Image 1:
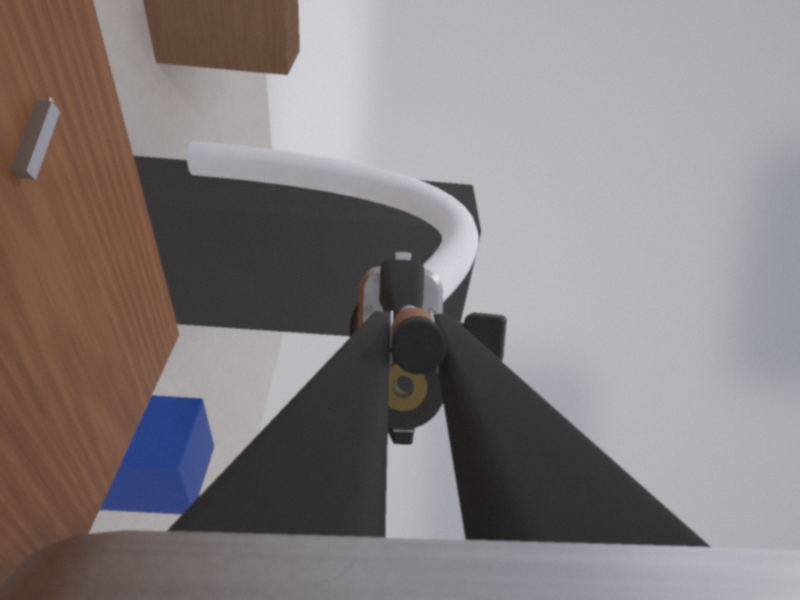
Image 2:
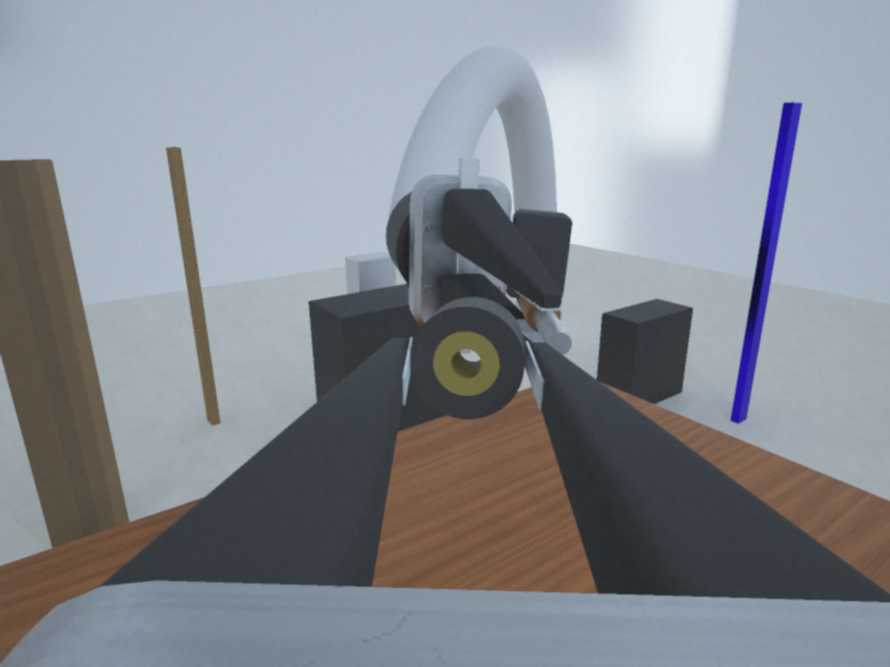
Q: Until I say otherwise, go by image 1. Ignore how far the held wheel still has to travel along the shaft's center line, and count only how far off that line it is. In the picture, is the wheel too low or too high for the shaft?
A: It's too low in the picture.

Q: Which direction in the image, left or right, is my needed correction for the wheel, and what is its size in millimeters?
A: Right, 2.2 mm

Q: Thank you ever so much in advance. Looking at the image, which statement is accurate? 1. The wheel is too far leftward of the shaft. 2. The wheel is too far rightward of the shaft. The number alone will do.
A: 1

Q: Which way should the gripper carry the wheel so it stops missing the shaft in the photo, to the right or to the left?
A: It should carry it to the right.

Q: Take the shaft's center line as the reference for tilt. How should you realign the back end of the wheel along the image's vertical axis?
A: Tilt it up

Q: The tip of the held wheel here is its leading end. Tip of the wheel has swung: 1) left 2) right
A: 1

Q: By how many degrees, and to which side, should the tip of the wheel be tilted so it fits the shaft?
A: 6° to the right

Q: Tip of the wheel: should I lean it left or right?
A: Right.
